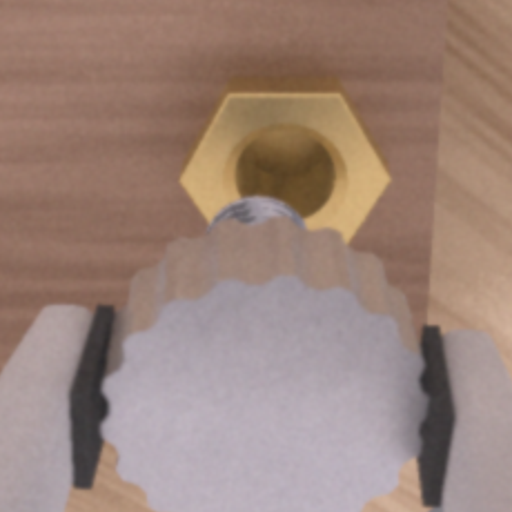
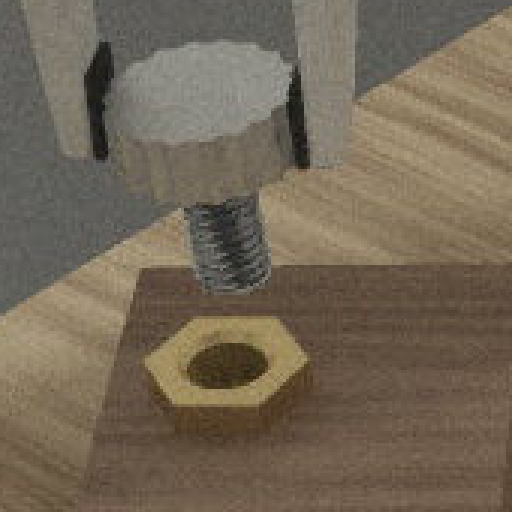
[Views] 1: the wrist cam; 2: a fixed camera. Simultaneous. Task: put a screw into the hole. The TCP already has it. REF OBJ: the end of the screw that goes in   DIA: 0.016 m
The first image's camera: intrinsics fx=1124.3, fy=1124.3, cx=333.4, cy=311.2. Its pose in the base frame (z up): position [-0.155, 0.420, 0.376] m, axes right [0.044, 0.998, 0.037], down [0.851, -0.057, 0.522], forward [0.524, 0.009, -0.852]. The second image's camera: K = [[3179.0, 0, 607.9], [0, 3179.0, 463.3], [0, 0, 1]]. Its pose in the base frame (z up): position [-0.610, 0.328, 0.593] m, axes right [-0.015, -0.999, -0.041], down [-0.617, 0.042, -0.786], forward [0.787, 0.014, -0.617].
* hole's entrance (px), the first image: [285, 182]
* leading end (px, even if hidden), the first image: [256, 241]
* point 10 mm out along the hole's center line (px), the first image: [285, 209]
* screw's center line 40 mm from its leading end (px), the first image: [266, 399]
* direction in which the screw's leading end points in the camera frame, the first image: [-0.09, -0.52, 0.85]
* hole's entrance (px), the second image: [226, 359]
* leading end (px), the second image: [234, 275]
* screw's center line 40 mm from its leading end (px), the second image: [201, 107]
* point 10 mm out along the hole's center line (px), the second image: [220, 319]
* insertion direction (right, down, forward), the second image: [0.04, 0.79, 0.62]
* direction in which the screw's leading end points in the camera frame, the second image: [0.09, 0.79, 0.61]
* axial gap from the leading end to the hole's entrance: 21.1 mm
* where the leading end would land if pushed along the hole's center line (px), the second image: [246, 359]
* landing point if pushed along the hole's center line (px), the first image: [259, 181]
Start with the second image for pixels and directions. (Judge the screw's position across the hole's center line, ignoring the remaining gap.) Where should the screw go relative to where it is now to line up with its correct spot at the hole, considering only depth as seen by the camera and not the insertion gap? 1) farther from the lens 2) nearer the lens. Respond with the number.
1
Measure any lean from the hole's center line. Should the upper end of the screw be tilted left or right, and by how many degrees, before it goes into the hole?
Right, 3 degrees
